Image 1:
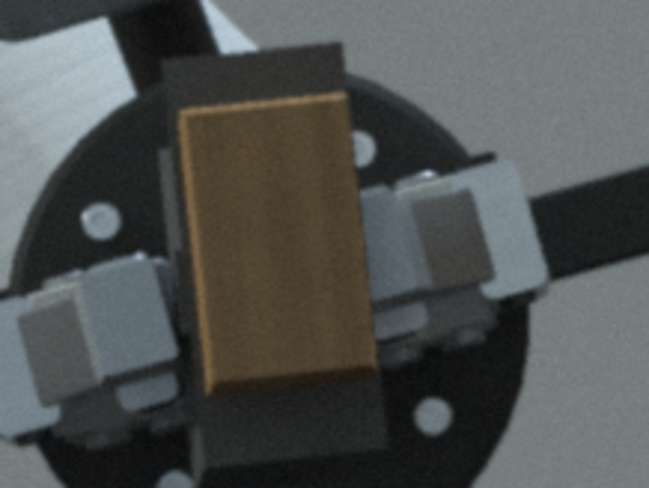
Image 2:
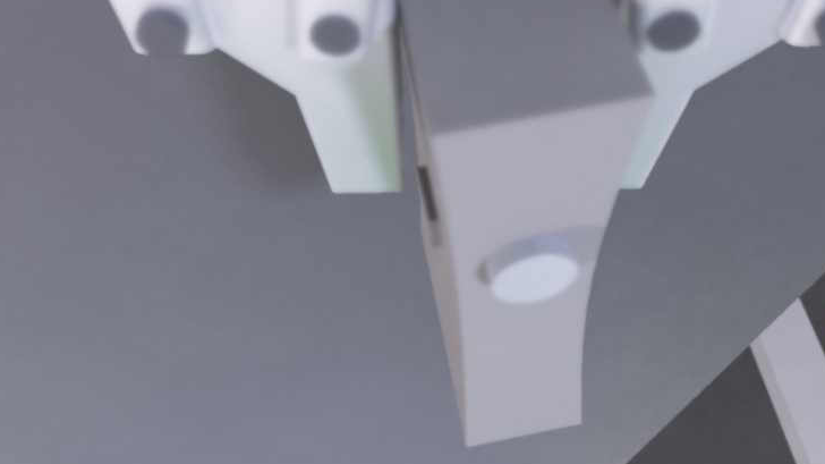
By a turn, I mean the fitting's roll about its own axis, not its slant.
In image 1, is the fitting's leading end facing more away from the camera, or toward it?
toward
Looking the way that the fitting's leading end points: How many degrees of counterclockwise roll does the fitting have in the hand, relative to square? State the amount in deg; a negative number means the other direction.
9
